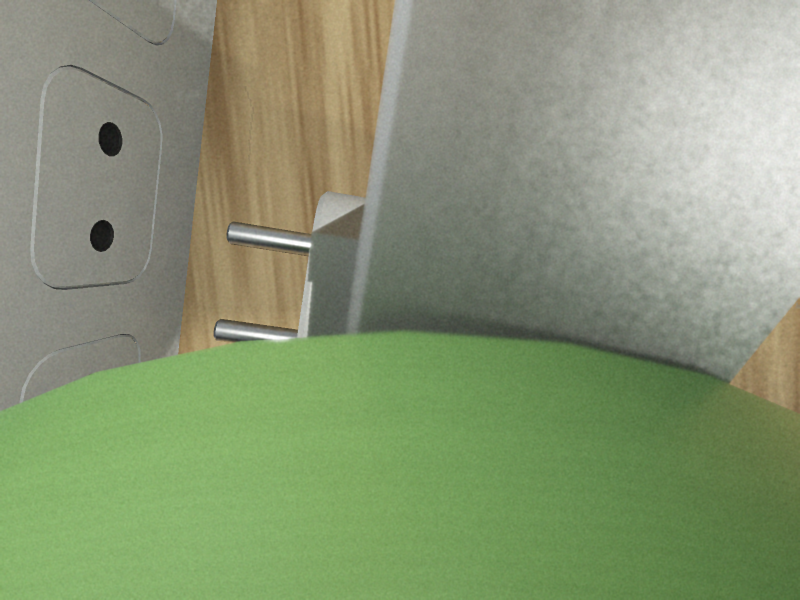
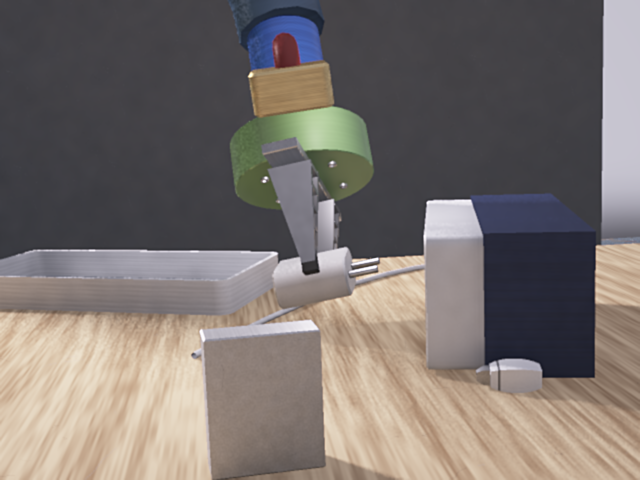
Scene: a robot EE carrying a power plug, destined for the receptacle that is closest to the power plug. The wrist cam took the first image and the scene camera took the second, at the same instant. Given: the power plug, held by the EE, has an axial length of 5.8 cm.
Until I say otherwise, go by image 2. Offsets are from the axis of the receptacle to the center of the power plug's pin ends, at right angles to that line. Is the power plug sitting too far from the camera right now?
Yes
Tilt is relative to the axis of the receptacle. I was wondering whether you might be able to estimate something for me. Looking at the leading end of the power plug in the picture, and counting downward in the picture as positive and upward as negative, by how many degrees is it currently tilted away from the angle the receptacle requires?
-11°
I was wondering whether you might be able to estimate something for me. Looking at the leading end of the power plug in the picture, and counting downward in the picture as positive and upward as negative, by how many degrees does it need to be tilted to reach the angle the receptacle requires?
+11°
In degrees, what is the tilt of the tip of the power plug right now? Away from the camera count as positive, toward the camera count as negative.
-2°
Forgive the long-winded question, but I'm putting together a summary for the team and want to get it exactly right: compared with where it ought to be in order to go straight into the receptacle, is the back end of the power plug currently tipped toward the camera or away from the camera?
Away
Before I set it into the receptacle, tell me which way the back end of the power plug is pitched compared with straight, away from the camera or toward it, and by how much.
Away from the camera by 2°
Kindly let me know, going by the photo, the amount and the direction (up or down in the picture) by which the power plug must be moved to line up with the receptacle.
Down, 4.2 mm
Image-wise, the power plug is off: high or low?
High
